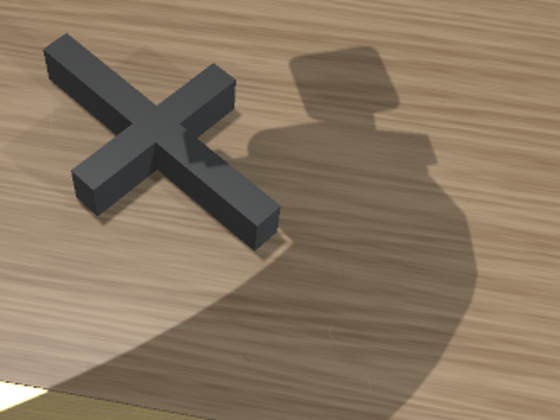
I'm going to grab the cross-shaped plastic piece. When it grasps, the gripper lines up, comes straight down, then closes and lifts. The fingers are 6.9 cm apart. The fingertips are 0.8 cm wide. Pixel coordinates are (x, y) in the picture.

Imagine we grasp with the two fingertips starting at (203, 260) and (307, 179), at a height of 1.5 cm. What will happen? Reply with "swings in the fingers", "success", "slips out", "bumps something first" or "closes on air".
success
